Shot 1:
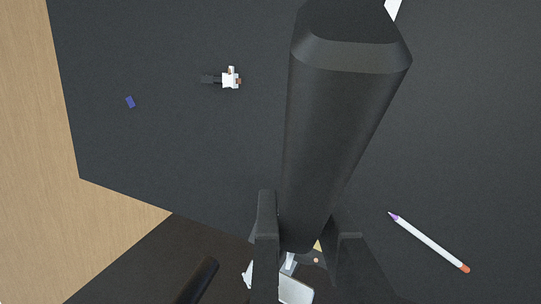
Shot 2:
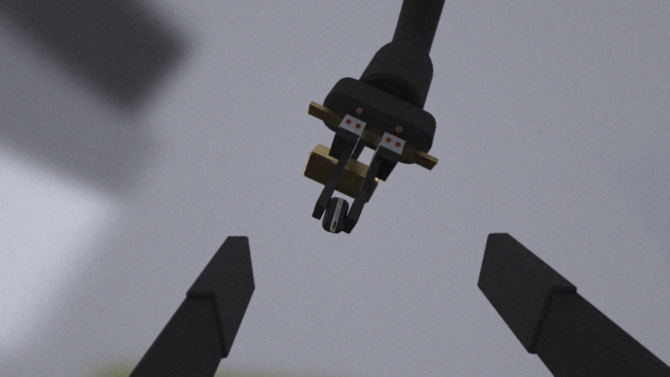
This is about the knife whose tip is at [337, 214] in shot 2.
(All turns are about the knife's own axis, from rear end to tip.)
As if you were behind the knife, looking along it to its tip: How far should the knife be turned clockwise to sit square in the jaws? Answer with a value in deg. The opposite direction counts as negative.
-9

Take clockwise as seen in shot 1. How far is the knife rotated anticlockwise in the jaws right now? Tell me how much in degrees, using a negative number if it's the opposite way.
-9

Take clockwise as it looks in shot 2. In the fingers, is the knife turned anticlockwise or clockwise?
Anticlockwise
